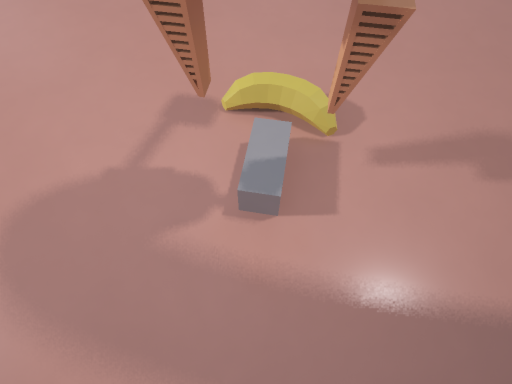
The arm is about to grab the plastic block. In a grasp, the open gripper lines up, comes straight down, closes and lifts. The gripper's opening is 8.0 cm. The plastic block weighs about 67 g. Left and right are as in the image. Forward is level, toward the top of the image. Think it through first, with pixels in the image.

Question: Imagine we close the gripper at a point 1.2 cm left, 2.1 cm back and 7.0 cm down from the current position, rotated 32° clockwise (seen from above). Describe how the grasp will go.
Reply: Open fingertips: [214, 156] and [287, 211]
Their height above the table: 1.6 cm
Way in: clear.
The fingers overlap it by 1.5 cm from their tips.
Width at the pads: 4.1 cm
Once gripped, the pads press on it about 5° from head-on.
Weight: about 67 g
Center of mass: [265, 165], 2.7 cm horizontally from the middle of where it's gripped
The pads can hold that.
Answer: It's held firmly, and lifts cleanly.
